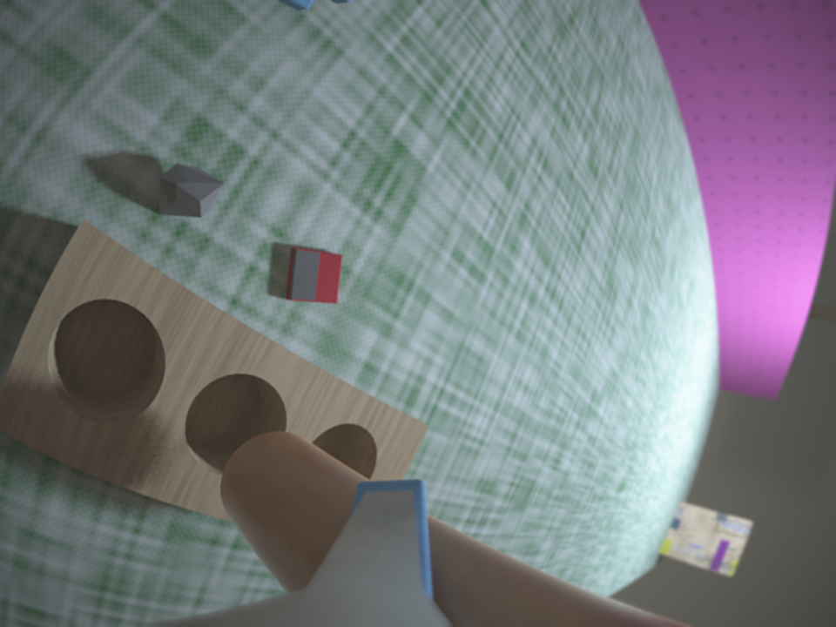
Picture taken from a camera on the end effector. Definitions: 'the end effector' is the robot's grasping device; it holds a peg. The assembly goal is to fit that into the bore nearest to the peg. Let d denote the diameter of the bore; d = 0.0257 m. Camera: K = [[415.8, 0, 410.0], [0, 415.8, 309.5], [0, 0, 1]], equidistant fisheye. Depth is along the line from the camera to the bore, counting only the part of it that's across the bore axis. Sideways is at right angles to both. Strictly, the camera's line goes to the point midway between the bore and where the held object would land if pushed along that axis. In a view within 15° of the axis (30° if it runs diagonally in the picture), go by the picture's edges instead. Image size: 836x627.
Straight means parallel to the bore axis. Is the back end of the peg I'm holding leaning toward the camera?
Yes.
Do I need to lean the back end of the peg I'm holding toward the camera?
No.
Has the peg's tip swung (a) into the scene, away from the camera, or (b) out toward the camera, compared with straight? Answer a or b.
a
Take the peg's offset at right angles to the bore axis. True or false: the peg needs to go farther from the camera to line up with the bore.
False
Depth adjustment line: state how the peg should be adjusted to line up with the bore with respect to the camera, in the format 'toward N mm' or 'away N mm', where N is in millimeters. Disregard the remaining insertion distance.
toward 7.4 mm
